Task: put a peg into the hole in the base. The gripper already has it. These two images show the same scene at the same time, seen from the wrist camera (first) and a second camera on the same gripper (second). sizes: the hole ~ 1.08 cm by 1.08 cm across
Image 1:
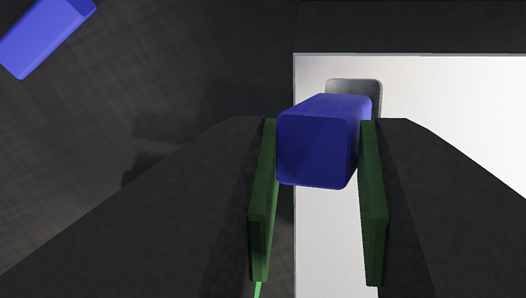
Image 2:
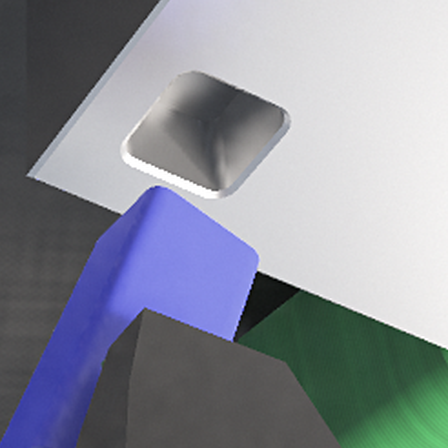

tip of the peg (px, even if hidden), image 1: [341, 123]
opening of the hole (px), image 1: [351, 105]
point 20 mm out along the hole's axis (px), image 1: [356, 157]
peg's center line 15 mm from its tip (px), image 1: [325, 137]
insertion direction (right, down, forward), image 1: [0.09, -0.50, 0.86]
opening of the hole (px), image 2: [205, 136]
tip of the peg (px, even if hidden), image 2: [177, 249]
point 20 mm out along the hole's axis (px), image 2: [232, 315]
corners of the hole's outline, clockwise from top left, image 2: [187, 69], [293, 118], [222, 199], [118, 155]
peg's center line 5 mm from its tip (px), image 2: [159, 294]
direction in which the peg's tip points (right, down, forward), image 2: [0.30, -0.53, 0.79]
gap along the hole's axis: 1.23 cm
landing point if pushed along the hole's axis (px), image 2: [165, 144]
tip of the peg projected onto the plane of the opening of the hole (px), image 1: [339, 94]
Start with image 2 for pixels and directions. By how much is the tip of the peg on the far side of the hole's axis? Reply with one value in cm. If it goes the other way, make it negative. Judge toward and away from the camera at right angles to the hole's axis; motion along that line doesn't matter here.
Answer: 0.03
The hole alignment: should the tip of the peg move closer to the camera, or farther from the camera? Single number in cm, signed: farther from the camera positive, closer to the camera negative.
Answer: -0.03
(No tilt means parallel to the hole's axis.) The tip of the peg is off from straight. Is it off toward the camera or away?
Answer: away
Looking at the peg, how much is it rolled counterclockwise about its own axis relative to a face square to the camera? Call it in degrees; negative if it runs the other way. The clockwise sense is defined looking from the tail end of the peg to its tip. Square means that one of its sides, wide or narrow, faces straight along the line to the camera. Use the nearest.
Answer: -17
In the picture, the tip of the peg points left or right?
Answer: right
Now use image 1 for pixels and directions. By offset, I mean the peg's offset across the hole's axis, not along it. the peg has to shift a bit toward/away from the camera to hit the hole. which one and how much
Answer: away, 2.7 mm
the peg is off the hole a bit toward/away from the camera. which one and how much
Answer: toward, 2.7 mm
